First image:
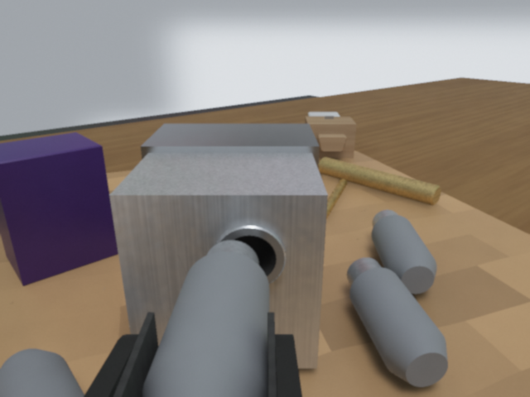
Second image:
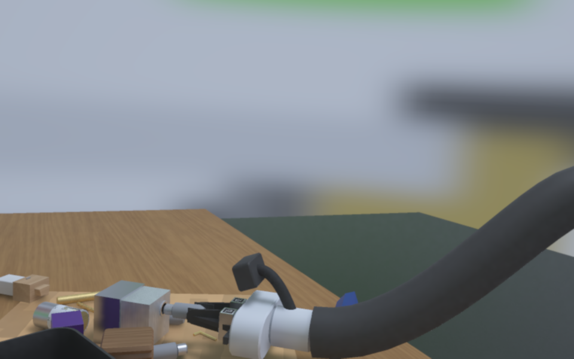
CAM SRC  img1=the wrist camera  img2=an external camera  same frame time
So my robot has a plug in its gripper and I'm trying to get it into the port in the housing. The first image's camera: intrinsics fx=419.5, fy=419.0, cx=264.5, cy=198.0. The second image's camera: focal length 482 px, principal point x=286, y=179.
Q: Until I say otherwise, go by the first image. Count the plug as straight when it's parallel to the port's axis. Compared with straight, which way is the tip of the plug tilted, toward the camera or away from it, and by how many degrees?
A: Away from the camera, 3°
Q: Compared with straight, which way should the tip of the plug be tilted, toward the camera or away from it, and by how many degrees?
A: Toward the camera, 3°
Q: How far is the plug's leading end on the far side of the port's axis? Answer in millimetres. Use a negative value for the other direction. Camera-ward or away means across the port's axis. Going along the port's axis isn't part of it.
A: -1.1
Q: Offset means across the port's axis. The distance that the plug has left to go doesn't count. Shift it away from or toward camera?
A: Away
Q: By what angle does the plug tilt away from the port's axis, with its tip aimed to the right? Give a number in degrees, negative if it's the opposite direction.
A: 1
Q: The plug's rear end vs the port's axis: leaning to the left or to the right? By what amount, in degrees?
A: 1 deg left
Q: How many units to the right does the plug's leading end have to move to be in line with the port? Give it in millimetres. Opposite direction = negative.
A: 4.3
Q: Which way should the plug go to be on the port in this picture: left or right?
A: right
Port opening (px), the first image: x=249, y=259
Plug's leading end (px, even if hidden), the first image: x=232, y=261
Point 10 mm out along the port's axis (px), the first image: x=248, y=280
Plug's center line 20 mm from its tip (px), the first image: x=223, y=305
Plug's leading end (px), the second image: x=165, y=308
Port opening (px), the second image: x=164, y=308
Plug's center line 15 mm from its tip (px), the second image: x=176, y=310
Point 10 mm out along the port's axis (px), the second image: x=171, y=309
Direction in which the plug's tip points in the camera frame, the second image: [-0.97, -0.04, 0.24]
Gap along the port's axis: 3.6 mm
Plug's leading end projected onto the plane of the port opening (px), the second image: x=162, y=308
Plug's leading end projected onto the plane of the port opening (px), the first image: x=233, y=254
